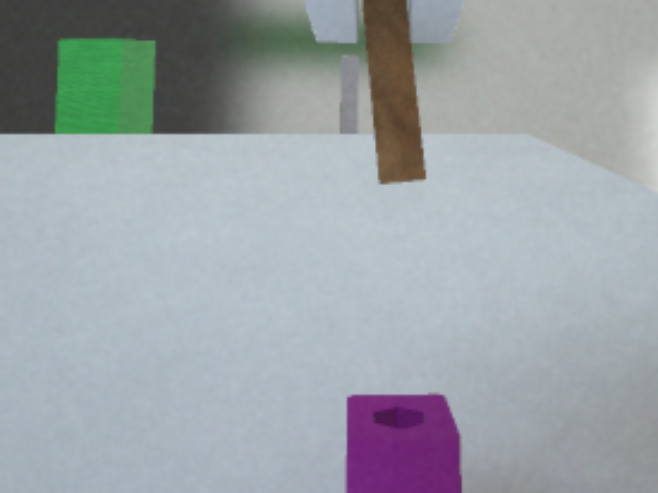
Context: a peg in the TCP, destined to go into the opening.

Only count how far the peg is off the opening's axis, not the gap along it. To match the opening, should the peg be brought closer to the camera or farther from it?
Farther
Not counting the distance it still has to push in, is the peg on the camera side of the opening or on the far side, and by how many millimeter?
On the camera side, 5.9 mm.
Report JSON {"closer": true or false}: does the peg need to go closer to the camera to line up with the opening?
{"closer": false}
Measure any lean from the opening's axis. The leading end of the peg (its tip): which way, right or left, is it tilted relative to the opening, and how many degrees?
Right, 6°
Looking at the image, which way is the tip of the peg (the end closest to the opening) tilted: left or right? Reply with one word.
right
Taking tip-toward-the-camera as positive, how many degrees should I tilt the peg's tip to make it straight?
-4 degrees
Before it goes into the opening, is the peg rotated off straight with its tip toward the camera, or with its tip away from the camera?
It's rotated with its tip toward the camera.
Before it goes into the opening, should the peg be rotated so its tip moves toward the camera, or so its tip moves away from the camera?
It should be rotated so its tip moves away from the camera.
